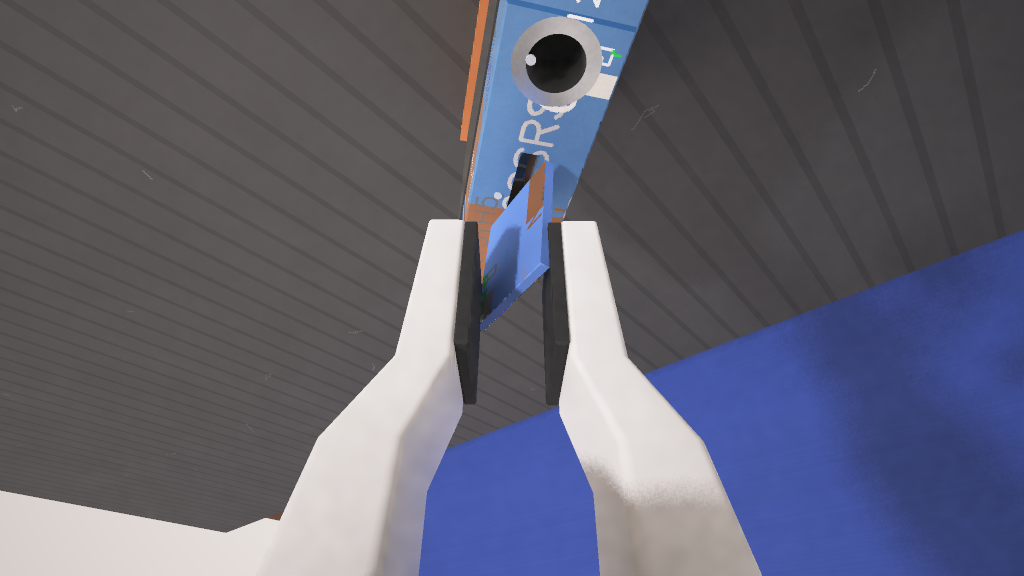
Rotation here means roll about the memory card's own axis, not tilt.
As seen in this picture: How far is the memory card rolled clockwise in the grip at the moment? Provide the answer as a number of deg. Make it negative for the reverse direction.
32

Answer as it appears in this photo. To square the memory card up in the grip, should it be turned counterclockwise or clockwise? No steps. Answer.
Counterclockwise

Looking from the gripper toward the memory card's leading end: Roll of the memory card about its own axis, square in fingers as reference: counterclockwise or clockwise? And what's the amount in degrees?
Clockwise, 32°

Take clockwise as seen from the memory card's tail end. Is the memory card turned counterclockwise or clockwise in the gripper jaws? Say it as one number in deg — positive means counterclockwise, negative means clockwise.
-32
